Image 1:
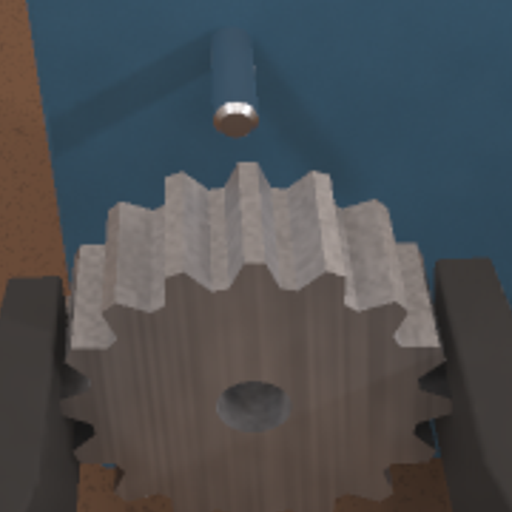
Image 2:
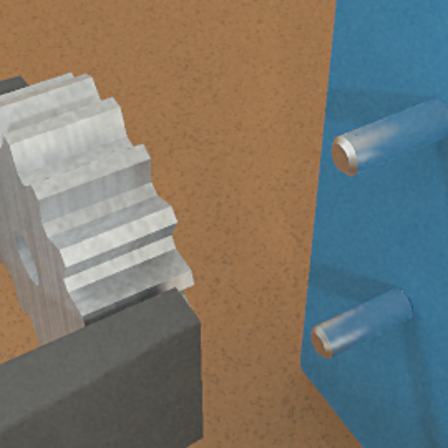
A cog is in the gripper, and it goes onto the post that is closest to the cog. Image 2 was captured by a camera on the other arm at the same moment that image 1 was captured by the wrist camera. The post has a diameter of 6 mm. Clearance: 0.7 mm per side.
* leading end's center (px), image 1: (247, 301)
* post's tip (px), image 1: (236, 125)
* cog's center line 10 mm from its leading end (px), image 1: (252, 381)
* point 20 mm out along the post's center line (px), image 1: (243, 238)
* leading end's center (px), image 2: (123, 218)
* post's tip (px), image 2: (340, 158)
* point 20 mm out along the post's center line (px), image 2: (216, 207)
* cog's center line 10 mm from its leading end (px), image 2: (49, 247)
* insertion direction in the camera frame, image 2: [0.87, -0.35, 0.35]
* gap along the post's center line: 33.4 mm
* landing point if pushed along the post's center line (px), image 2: (343, 132)
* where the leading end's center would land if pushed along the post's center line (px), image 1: (234, 97)
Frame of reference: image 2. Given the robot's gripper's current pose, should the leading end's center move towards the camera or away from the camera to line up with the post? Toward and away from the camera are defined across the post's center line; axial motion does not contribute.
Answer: away
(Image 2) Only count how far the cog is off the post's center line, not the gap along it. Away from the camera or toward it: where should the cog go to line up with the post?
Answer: Away from it
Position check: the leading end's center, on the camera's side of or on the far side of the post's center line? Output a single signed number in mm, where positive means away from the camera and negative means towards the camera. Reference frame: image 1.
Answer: -4.6
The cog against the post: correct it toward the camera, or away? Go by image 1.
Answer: away
